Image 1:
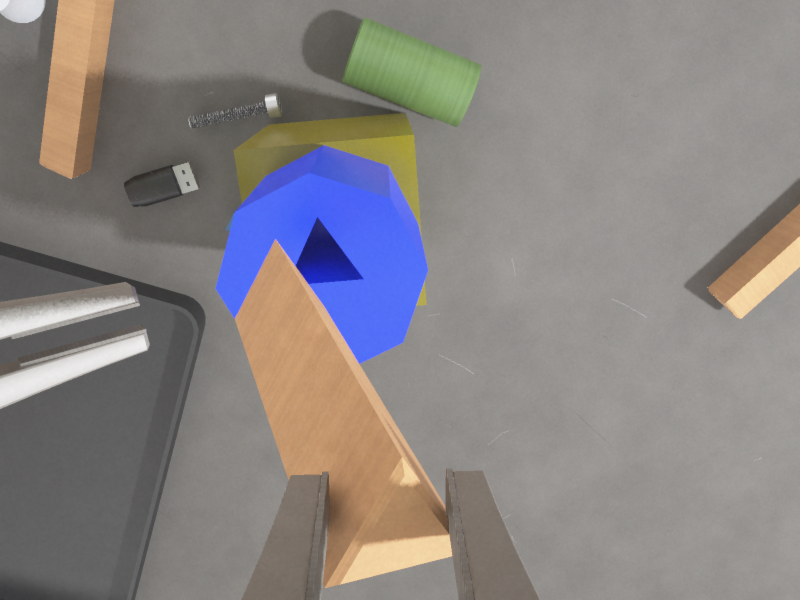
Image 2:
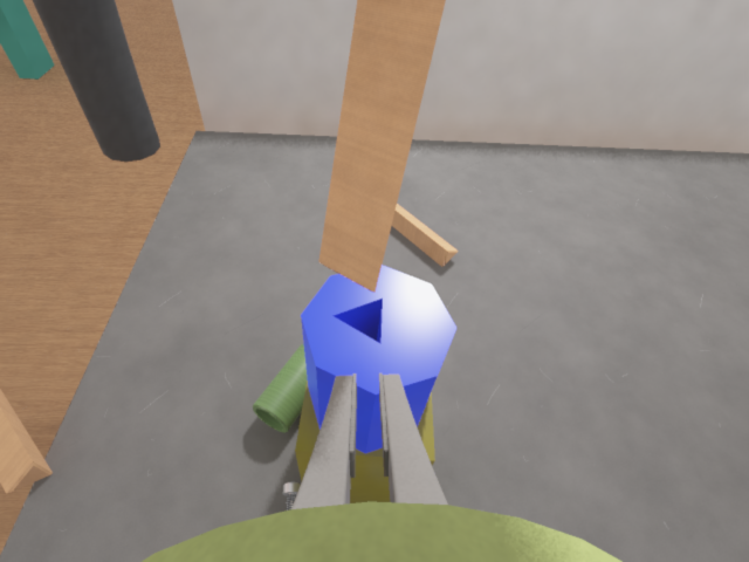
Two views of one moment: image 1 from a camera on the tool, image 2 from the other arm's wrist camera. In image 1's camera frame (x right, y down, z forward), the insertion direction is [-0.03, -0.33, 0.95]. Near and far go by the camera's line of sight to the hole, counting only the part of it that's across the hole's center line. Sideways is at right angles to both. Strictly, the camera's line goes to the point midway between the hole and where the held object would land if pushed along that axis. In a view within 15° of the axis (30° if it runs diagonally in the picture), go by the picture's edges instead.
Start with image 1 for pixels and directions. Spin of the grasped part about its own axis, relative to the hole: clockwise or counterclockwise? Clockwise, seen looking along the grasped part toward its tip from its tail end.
clockwise
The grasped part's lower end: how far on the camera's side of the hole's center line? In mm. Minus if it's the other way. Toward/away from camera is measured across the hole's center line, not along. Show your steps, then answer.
Image 1: tip at x=277, y=286, hole at x=322, y=261
Image 2: tip at x=357, y=273, hole at x=365, y=318
Let g be the gap along the axis, d the offset away from image 1's camera, and s the offset to the right in image 1
s ≈ -9.6 mm
In image 1 it looks 9.5 mm out along the axis: 0.28 g + 0.96 d + 0.07 s = 9.5
In image 2 it looks 15.2 mm out along the axis: 0.59 g - 0.32 d + 0.74 s = 15.2
Solving: g = 37.6 mm, d = -0.4 mm
Answer: 0.4
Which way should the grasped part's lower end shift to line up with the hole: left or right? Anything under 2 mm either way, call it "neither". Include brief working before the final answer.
Tip at x=277, y=286, hole at x=322, y=261
Gap along the axis ≈ 37.5 mm
Pushed straight in, it lands at x=293, y=249
Its miss has a component of 31.3 px left
Scale that way ≈ 3.25 px/mm
Offset = 31.3 / 3.25 = 9.6 mm
Answer: right
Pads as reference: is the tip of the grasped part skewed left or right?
left
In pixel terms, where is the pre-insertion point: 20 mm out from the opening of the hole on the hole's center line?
x=317, y=280
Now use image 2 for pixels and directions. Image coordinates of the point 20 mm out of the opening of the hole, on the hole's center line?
x=368, y=288
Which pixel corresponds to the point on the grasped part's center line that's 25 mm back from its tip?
x=371, y=205
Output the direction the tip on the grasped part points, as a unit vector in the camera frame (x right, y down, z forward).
[-0.20, 0.84, 0.51]
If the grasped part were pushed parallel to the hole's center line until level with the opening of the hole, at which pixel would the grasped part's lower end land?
x=353, y=334
